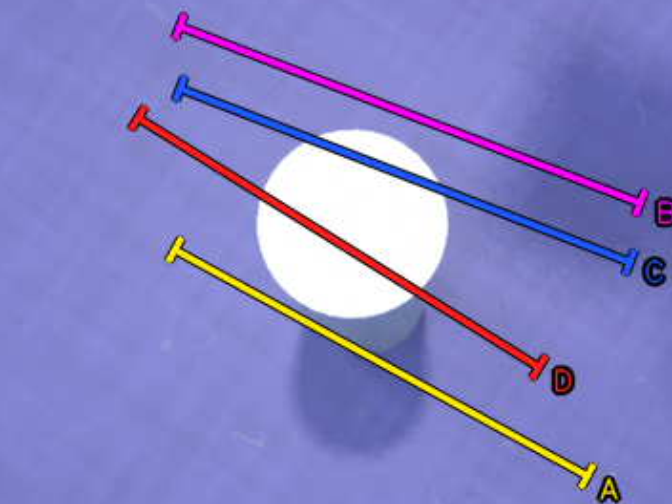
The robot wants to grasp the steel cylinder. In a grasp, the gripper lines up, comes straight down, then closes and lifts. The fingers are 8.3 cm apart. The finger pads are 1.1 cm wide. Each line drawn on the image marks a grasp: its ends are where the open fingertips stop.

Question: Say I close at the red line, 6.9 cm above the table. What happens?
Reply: It's held firmly, and lifts cleanly.
